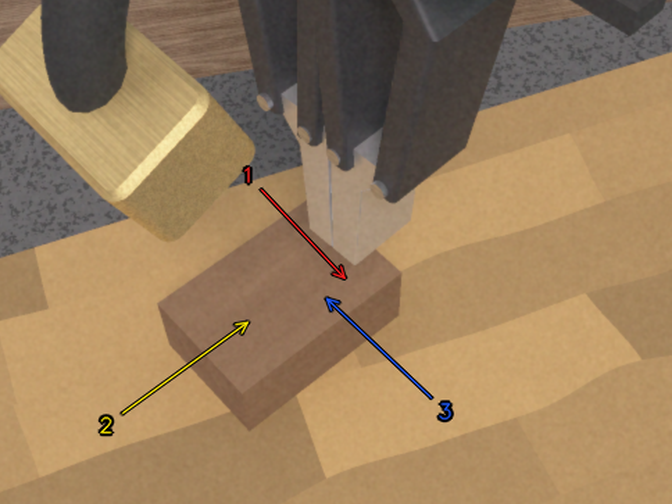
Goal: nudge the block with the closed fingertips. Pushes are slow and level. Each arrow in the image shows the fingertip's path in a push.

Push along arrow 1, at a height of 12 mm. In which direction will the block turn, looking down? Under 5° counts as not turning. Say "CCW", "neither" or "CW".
CW
